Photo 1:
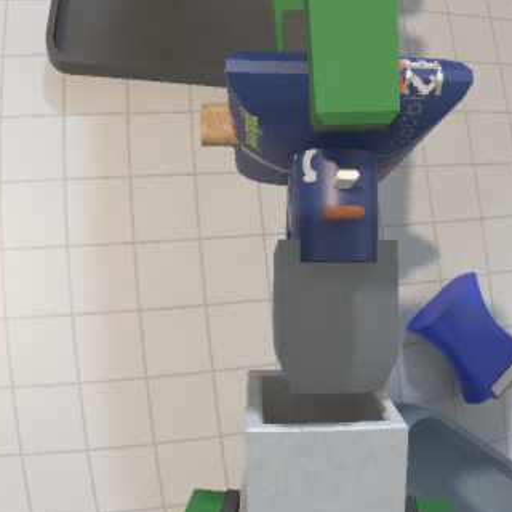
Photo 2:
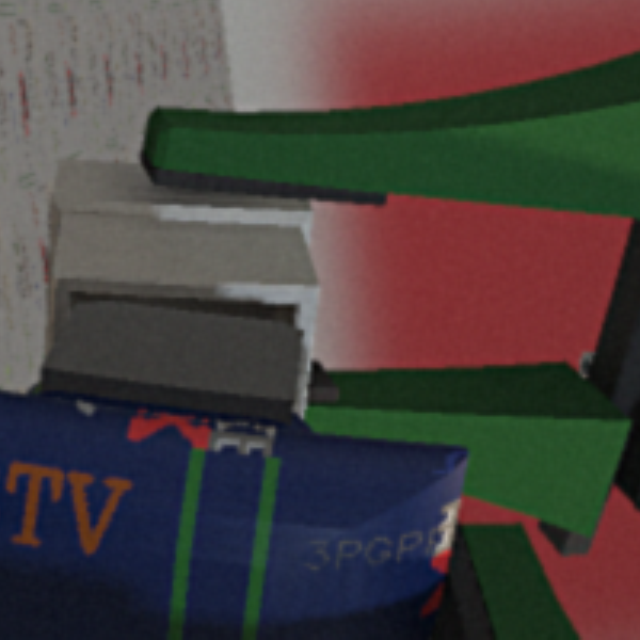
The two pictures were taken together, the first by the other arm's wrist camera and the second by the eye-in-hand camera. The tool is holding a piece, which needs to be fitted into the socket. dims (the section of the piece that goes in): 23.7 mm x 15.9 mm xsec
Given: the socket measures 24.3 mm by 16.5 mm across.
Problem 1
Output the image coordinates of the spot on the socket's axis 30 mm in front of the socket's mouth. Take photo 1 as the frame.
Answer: [319, 194]
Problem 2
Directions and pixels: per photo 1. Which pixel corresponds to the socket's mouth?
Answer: [317, 394]
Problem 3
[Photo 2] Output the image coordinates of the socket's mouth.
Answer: [179, 367]
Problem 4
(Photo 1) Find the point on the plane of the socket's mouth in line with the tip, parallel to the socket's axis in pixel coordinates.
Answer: [329, 396]
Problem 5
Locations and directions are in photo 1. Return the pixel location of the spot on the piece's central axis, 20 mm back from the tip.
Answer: [328, 251]
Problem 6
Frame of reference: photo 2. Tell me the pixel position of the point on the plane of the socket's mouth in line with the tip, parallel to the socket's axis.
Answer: [190, 354]
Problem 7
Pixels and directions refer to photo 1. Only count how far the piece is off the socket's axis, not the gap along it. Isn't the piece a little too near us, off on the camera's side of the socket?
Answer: Yes
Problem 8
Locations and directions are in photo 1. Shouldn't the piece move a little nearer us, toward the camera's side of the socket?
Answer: No
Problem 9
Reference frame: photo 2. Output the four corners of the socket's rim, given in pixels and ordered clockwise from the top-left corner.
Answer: [72, 295], [296, 306], [281, 434], [66, 424]
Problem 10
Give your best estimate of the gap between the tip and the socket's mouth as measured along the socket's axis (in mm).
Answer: 1.8
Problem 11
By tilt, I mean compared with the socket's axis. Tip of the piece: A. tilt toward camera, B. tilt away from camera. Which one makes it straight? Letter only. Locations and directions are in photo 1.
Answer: B
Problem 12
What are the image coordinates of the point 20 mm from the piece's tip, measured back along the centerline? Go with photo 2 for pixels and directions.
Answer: [161, 453]
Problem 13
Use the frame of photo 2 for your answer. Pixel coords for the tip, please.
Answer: [190, 362]
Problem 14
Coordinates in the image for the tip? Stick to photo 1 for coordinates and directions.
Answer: [329, 385]
